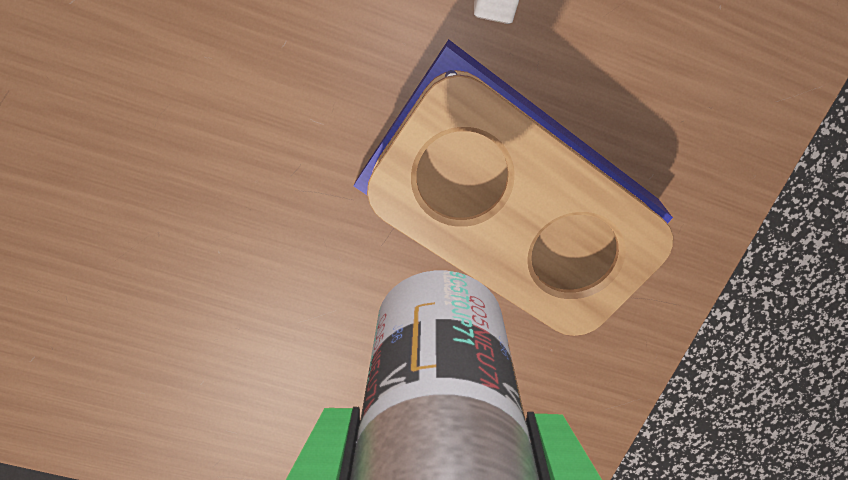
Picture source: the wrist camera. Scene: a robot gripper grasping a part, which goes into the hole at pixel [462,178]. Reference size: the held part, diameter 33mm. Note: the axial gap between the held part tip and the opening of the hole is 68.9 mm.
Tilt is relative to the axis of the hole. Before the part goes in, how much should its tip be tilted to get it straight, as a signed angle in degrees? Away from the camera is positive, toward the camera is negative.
+2°
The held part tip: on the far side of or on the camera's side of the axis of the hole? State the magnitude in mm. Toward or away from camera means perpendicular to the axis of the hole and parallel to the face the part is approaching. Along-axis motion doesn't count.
Far side, 17.8 mm
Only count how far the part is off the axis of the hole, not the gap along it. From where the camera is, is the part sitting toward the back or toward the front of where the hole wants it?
back
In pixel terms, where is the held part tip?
(439, 324)
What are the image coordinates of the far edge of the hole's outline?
(466, 221)
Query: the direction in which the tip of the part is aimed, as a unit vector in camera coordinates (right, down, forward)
[0.01, -0.44, 0.90]
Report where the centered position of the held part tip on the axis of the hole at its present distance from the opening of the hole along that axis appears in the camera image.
(478, 259)
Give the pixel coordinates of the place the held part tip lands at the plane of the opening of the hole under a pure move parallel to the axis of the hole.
(437, 225)
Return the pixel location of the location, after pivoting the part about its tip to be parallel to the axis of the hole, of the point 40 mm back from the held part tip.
(443, 441)
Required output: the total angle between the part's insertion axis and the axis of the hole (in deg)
2°
